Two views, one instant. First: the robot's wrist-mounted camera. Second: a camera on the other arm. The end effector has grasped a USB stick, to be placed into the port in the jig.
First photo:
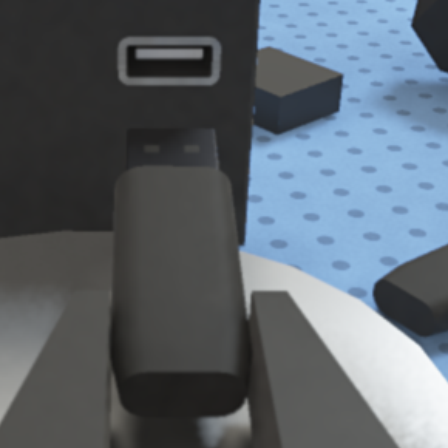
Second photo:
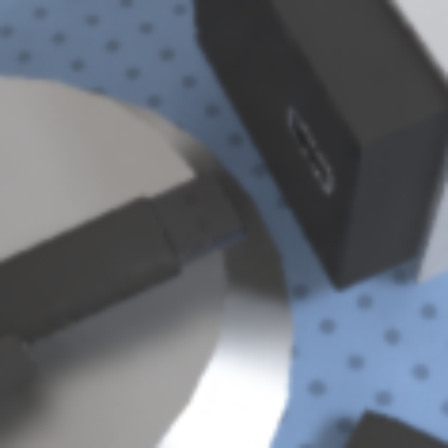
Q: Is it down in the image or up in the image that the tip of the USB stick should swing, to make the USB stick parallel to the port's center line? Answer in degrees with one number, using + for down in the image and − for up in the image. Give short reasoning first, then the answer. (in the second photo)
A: Tip at (230, 202)
30 mm back along its center line: (62, 280)
If it were straight, that would be at (59, 274)
The difference has a component of 6.9 px down in the image
At about 6.25 px/mm, that's 6.9 / 6.25 = 1.1 mm
Its tail end leans asin(1.1 / 30) = 2° that way, so its tip points up in the image
=> 2

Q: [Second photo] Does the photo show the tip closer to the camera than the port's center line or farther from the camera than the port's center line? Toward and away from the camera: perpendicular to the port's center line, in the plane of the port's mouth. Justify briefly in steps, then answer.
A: The second photo: tip at (230, 202), port at (310, 150)
The first photo: tip at (170, 142), port at (169, 61)
Let g be the gap along the axis, d the offset away from the second photo's camera, and s the offset downward in the second photo
s ≈ 2.7 mm
In the second photo it looks 15.1 mm out along the axis: 0.97 g + 0.26 d = 15.1
In the first photo it looks 10.9 mm out along the axis: 0.36 g + 0.8 d + 0.49 s = 10.9
Solving: g = 14.1 mm, d = 5.6 mm
=> farther

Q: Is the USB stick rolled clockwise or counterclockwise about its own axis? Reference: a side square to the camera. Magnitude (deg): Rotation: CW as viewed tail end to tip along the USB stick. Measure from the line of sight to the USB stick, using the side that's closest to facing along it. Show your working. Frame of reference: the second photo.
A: Across its tip, its midline runs from (215, 173) to (246, 232)
Square to the camera, that would run from (215, 169) to (246, 235)
So it's rolled about 26° counterclockwise
=> counterclockwise, 26 degrees

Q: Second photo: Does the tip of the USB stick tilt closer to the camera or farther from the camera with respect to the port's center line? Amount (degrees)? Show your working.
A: If it were straight, the USB stick would be seen about 80° from end-on
It's seen about 84° from end-on
Its tail end leans 84 - 80 = 4° farther from the camera, so its tip points closer to the camera
=> closer, 4 degrees

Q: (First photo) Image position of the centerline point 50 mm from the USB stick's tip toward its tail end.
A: (182, 394)

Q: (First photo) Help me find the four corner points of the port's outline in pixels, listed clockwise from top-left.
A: (125, 44), (213, 44), (212, 78), (125, 78)

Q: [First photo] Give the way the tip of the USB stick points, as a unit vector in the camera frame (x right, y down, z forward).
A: [0.00, -0.60, 0.80]

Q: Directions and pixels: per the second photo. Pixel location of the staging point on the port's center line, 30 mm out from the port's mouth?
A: (137, 223)

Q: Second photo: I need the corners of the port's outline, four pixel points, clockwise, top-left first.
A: (292, 111), (329, 173), (327, 189), (292, 128)

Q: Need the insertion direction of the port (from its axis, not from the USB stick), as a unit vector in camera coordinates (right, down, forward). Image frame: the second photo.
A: [0.90, -0.37, 0.22]

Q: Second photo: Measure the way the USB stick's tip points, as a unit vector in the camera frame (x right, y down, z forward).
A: [0.90, -0.41, 0.14]

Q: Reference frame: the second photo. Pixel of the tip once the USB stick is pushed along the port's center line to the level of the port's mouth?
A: (308, 169)

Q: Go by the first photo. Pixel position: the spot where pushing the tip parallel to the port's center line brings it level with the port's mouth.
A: (167, 101)

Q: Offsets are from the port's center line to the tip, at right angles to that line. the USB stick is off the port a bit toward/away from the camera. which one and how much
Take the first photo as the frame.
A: away, 6.3 mm

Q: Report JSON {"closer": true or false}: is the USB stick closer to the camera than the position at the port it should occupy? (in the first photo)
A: {"closer": false}
